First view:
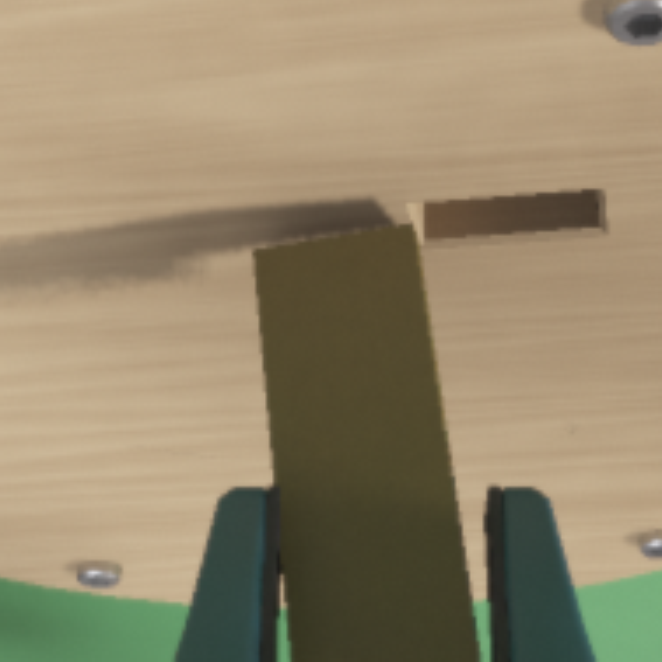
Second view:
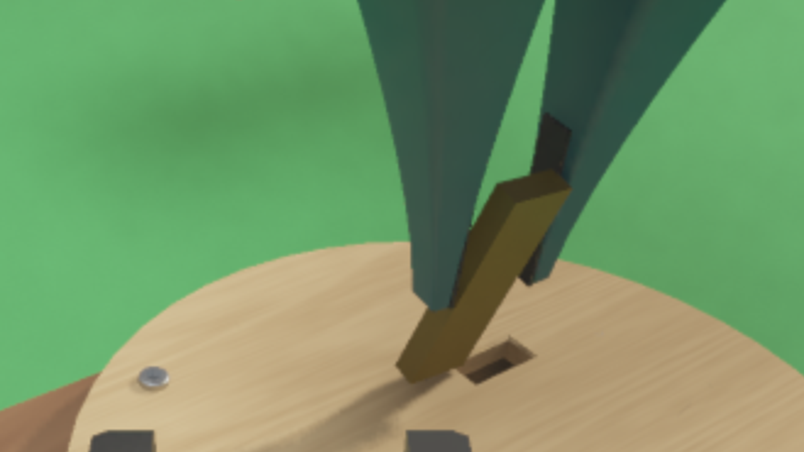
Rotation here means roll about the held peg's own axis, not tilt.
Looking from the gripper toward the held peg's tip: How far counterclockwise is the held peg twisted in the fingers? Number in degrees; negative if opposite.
7
